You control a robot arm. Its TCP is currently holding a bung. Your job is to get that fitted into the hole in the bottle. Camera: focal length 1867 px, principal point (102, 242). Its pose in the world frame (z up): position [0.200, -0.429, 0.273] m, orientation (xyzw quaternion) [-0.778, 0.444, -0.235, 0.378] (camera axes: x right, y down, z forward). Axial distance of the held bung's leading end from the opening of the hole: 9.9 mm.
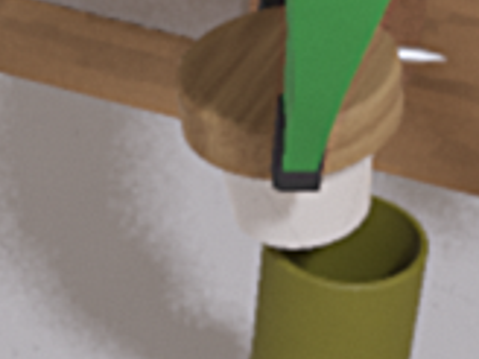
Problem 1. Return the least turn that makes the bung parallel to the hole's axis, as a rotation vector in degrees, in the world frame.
[8, 6, 0]
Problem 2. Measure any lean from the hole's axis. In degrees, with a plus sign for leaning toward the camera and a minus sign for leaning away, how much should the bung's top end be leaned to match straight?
-3°
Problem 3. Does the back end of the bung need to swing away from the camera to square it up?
Yes
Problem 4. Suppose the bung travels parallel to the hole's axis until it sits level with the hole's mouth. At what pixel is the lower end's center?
(295, 247)
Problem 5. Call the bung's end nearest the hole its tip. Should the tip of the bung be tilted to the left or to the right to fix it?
The tip should be tilted to the left.
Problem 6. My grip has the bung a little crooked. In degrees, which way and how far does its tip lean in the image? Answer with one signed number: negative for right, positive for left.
-10°
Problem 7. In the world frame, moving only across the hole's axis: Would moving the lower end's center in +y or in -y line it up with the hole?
-y
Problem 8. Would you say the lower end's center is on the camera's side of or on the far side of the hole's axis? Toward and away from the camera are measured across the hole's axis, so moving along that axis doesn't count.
camera's side
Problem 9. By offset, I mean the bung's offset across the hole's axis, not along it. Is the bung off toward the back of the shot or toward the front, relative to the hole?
Toward the front
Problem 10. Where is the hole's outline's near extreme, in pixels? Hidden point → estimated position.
(341, 281)
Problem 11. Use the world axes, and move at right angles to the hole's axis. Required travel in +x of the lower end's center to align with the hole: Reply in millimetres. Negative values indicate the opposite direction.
8
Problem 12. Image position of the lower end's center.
(300, 204)
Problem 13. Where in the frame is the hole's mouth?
(346, 236)
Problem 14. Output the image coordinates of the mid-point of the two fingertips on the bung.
(286, 102)
